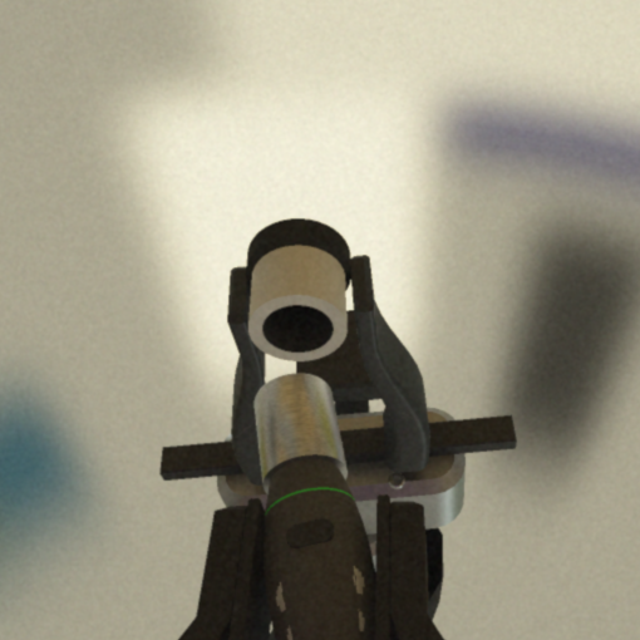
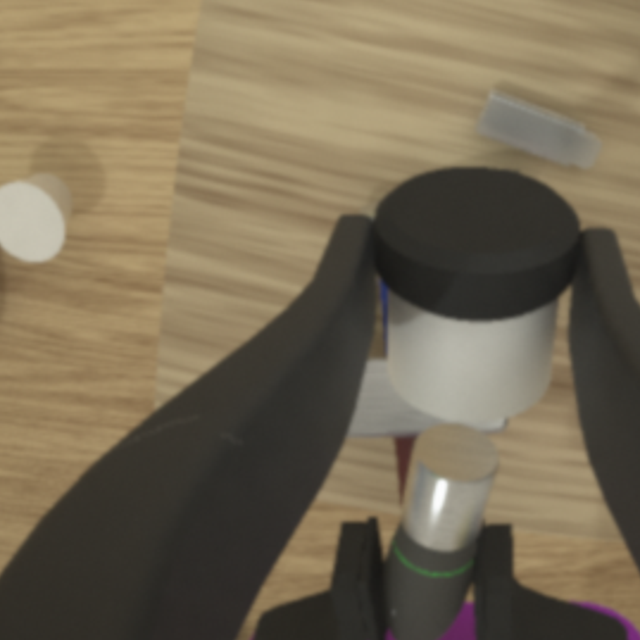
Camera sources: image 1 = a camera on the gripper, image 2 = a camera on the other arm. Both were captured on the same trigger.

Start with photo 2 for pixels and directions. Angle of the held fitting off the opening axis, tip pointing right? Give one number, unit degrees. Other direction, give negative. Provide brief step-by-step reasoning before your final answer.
Tip at [457, 451]
50 mm back along its center line: [415, 622]
If it were straight, that would be at [451, 625]
The difference has a component of 35.3 px left
At about 5.13 px/mm, that's 35.3 / 5.13 = 6.9 mm
Its back end leans asin(6.9 / 50) = 8° that way, so its tip points right
Final answer: +8
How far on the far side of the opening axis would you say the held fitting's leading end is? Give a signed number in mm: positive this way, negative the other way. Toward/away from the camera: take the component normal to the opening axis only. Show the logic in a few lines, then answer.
Tip at [457, 451], opening at [469, 368]
Gap along the axis ≈ 27.3 mm
Pushed straight in, it lands at [463, 313]
Its miss has a component of 53.7 px away from the camera
Scale that way ≈ 4.45 px/mm
Offset = 53.7 / 4.45 = 12.1 mm
Final answer: +12.1
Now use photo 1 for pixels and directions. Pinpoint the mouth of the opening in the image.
[298, 329]
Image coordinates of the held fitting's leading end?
[293, 397]
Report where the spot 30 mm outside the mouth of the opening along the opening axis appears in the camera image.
[295, 448]
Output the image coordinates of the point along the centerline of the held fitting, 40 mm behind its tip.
[326, 615]
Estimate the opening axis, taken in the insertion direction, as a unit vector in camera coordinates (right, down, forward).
[-0.06, -0.72, 0.69]
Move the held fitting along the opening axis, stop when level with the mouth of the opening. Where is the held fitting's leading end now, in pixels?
[295, 289]
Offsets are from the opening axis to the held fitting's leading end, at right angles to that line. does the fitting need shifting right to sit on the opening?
yes
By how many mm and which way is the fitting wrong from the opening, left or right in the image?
0.7 mm left
